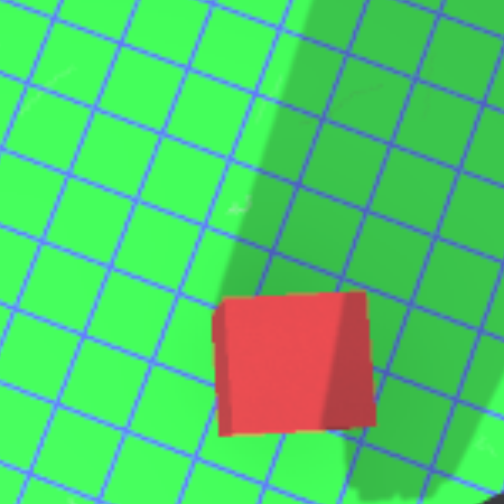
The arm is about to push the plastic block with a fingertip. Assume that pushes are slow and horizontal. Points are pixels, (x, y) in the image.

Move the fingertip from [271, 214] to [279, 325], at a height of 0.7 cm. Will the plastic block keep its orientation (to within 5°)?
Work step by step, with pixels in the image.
In the image, it goes mostly down.
The center of mass is at [288, 367]. Projected to the push's height, it's at [283, 370].
The push's line passes through the center of mass.
Pushing down, through the center of mass, slides it with almost no turn.
Answer: Yes
